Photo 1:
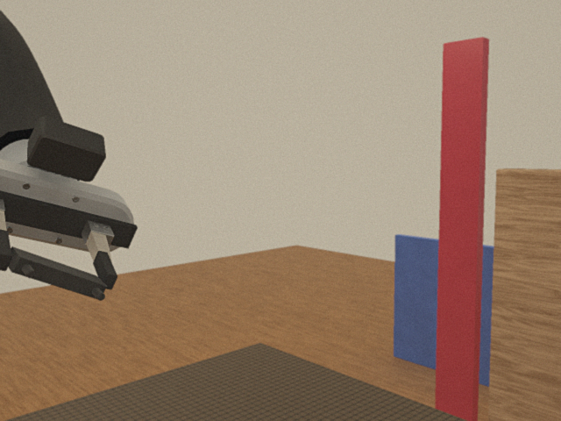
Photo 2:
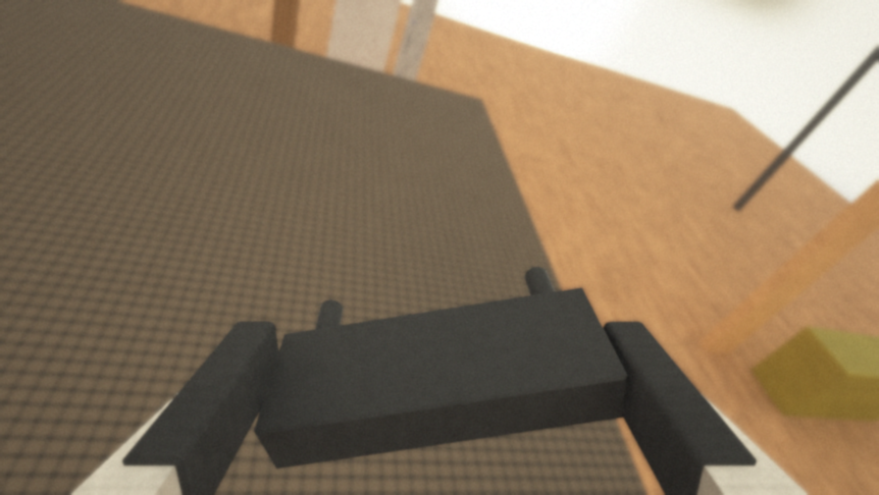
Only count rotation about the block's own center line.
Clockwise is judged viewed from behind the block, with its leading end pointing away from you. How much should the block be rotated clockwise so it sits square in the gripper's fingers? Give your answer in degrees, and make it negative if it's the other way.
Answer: 9
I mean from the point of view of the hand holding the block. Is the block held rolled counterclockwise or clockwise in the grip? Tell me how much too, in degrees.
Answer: Counterclockwise, 9 degrees
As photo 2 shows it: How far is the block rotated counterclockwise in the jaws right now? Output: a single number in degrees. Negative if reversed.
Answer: 9
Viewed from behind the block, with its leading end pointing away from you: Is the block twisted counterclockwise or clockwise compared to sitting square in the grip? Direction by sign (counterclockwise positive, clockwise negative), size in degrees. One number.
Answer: 9
